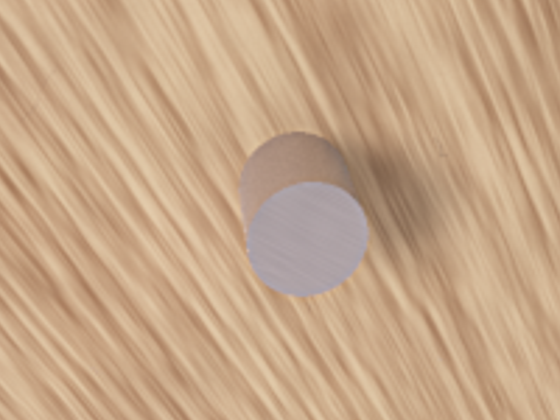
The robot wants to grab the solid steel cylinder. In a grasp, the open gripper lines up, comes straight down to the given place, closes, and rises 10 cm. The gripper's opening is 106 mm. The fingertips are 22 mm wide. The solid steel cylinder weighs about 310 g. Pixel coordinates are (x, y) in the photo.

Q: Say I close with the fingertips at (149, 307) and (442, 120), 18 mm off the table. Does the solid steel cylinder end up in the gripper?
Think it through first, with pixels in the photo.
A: Way in: clear.
The fingers overlap it by 22 mm from their tips.
Width at the pads: 34 mm
Once gripped, the pads press on it head-on.
Weight: about 310 g
Center of mass: (299, 213), 0 mm horizontally from the middle of where it's gripped
The pads can hold that.
Answer: Yes.
